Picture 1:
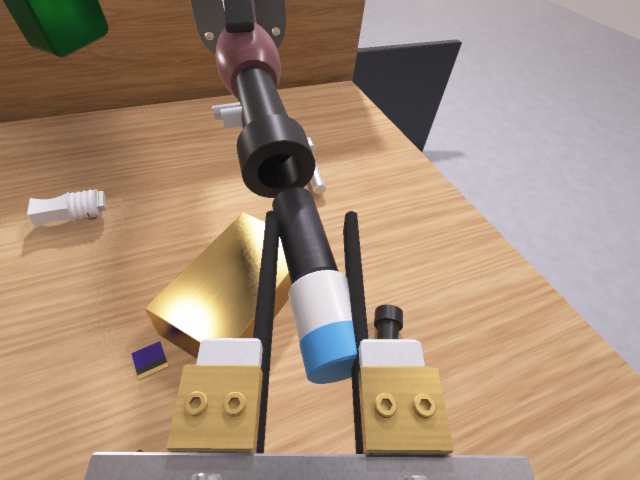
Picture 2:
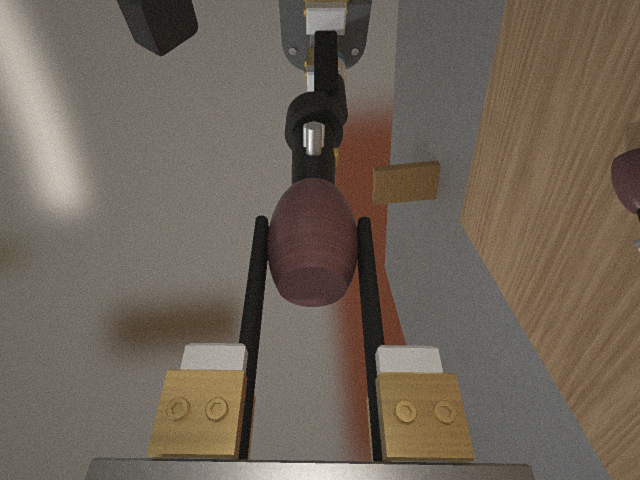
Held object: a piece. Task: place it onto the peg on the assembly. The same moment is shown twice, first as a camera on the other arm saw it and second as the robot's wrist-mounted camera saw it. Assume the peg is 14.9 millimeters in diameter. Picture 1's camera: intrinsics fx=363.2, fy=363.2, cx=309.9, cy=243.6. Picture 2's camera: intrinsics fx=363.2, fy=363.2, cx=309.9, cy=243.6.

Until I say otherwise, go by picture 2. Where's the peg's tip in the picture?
(332, 118)
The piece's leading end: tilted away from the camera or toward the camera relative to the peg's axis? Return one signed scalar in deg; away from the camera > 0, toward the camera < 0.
0
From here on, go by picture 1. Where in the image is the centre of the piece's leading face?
(279, 171)
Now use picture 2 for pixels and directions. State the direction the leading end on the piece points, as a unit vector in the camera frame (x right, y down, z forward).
[0.01, -0.74, 0.67]
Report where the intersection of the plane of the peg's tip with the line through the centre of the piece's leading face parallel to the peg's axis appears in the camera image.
(314, 112)
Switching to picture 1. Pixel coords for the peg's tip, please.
(291, 198)
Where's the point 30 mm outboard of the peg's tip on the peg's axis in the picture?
(276, 146)
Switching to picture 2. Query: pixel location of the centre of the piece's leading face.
(314, 117)
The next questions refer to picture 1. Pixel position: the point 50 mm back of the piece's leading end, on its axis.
(257, 93)
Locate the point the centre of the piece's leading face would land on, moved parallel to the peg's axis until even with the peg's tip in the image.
(282, 181)
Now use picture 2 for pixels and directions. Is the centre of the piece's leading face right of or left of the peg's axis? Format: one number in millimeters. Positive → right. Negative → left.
-9
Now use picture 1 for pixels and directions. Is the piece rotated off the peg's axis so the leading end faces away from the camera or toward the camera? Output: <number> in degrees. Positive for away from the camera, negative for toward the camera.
0
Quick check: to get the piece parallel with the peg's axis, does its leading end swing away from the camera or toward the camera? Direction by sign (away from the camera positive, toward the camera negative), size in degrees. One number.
0
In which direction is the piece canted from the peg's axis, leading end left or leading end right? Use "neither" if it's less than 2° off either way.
neither
